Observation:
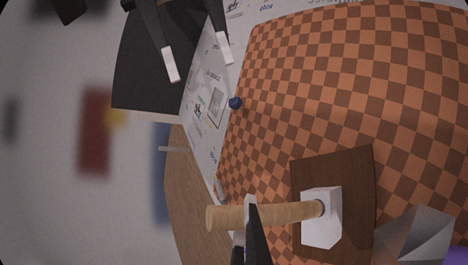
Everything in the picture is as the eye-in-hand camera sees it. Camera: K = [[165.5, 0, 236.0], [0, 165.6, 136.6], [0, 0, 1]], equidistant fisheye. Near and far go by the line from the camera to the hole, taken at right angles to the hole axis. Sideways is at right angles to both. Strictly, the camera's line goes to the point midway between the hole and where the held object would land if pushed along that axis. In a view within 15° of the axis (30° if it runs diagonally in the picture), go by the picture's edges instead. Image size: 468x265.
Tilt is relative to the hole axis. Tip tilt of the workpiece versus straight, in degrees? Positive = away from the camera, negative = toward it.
-5°
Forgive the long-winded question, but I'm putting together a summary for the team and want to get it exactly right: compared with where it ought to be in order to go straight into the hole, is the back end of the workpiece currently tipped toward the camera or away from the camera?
Away
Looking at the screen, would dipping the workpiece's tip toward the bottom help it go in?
No
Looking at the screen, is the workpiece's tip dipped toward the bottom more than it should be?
Yes
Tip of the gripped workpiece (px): (315, 208)
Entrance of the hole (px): (316, 208)
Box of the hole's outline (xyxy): [308, 198, 325, 217]
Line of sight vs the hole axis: 33°
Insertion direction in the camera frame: [0.84, 0.08, 0.53]
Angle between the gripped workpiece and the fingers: 71°
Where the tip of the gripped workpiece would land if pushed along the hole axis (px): (316, 208)
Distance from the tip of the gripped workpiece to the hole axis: 0.5 mm
